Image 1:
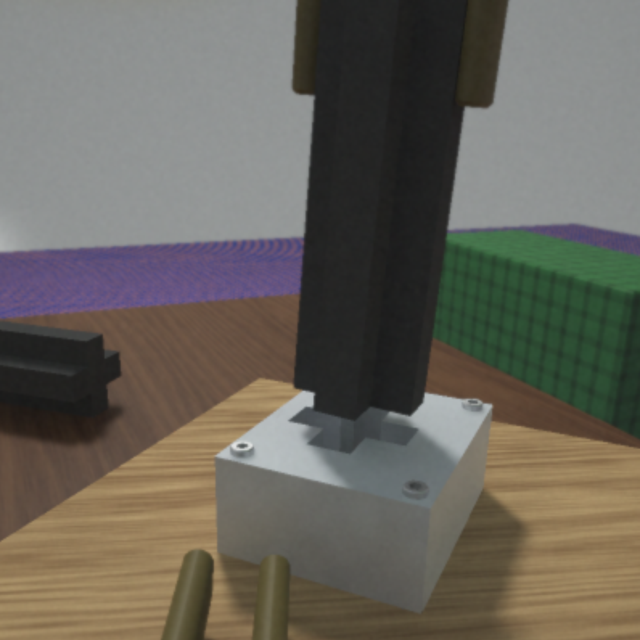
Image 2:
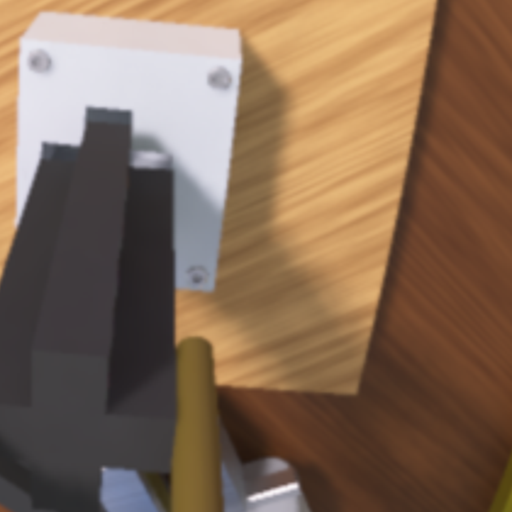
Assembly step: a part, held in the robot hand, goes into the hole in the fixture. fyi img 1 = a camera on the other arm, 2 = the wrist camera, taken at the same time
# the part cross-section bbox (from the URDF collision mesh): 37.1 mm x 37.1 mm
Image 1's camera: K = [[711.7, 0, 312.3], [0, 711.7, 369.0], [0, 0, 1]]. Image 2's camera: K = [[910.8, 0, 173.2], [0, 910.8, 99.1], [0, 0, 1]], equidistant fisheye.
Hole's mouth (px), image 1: [352, 424]
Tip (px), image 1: [357, 395]
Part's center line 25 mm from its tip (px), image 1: [366, 314]
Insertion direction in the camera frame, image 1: [-0.02, 0.94, 0.33]
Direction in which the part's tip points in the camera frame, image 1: [-0.08, 0.94, 0.34]
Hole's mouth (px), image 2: [105, 169]
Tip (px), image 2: [105, 185]
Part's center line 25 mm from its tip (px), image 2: [98, 226]
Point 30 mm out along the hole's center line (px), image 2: [91, 217]
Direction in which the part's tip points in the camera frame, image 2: [0.00, -0.33, 0.94]
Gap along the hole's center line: 10.0 mm
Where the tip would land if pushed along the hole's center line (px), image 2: [109, 170]
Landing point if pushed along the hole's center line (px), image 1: [356, 425]
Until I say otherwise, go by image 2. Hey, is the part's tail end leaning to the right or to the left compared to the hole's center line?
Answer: Right
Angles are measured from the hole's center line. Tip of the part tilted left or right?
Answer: Left
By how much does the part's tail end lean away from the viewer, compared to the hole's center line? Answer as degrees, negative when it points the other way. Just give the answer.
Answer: -1.6
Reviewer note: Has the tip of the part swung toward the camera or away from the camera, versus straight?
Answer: The tip has swung 1.6° away from the camera.
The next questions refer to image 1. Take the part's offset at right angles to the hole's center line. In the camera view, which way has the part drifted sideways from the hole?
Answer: To the right
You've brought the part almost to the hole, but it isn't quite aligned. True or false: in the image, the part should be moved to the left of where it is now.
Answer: True
